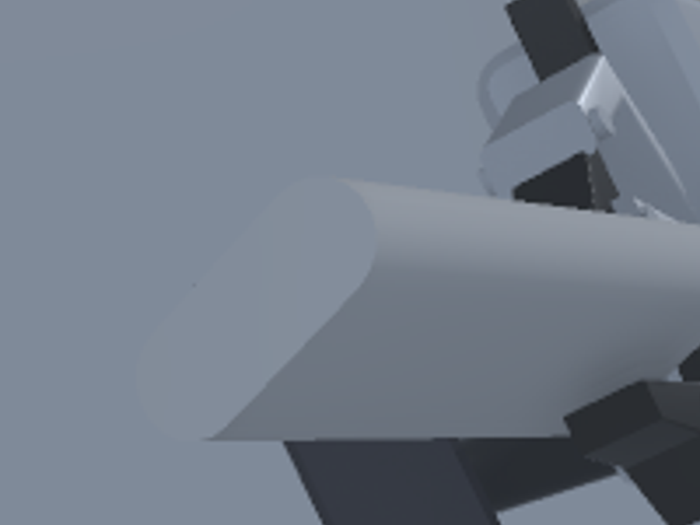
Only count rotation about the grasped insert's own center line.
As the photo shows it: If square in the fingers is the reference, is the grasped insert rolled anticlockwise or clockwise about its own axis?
Anticlockwise
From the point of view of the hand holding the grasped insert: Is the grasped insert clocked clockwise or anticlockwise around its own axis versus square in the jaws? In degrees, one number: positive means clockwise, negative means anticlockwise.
17
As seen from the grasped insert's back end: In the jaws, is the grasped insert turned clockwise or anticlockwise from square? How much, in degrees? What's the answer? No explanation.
Clockwise, 17°
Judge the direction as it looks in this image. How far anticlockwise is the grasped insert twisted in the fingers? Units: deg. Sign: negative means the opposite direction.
17
